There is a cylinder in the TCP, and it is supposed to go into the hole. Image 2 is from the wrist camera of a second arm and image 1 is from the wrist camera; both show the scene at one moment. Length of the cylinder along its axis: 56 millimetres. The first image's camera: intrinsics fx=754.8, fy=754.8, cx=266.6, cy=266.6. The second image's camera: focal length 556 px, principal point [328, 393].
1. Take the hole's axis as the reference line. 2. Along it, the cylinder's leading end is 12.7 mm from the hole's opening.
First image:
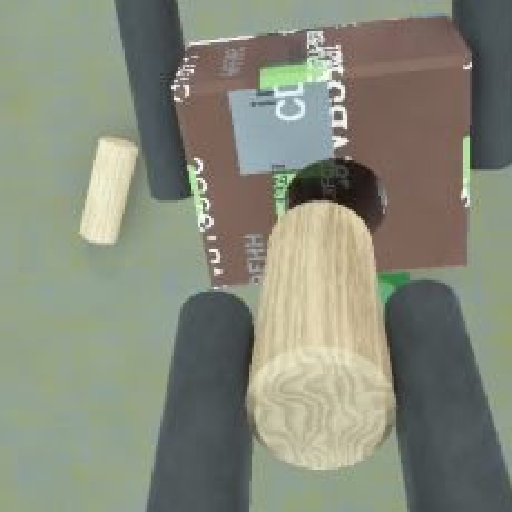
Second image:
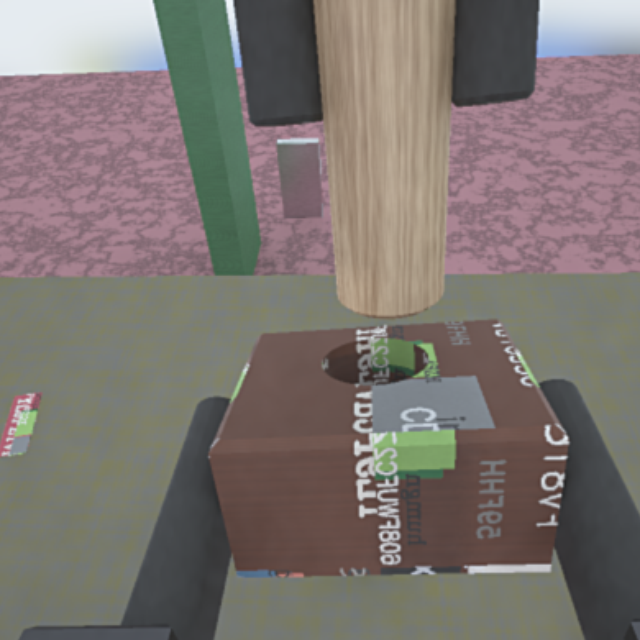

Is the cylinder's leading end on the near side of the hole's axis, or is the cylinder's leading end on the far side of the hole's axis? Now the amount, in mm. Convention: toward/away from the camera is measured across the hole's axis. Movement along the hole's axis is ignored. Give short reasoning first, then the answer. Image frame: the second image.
The second image: tip at [390, 297], hole at [375, 359]
The first image: tip at [320, 246], hole at [334, 205]
Let g be the gap along the axis, d the offset away from the second image's camera, and s the offset to the right in the second image
s ≈ 3.7 mm
In the second image it looks 12.4 mm out along the axis: 0.9 g + 0.43 d - 0.01 s = 12.4
In the first image it looks 8.0 mm out along the axis: 0.48 g + 0.88 d - 0.01 s = 8.0
Solving: g = 12.8 mm, d = 2.2 mm
Answer: 2.2 mm to the far side
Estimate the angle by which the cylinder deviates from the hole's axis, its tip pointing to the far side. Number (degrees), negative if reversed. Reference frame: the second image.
+7
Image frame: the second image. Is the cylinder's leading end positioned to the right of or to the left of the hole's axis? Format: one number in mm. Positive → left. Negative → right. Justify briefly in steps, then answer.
Tip at [390, 297], hole at [375, 359]
Gap along the axis ≈ 12.7 mm
Pushed straight in, it lands at [392, 354]
Its miss has a component of 17.4 px right
Scale that way ≈ 4.77 px/mm
Offset = 17.4 / 4.77 = 3.6 mm
Answer: -3.6
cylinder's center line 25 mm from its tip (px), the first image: [320, 306]
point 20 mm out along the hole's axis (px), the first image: [338, 255]
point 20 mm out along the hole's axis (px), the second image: [369, 266]
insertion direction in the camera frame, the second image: [0.09, 0.87, 0.48]
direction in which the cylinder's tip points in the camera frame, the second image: [0.08, 0.80, 0.59]
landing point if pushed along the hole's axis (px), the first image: [318, 216]
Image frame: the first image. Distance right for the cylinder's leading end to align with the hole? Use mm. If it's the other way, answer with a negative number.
+3.6
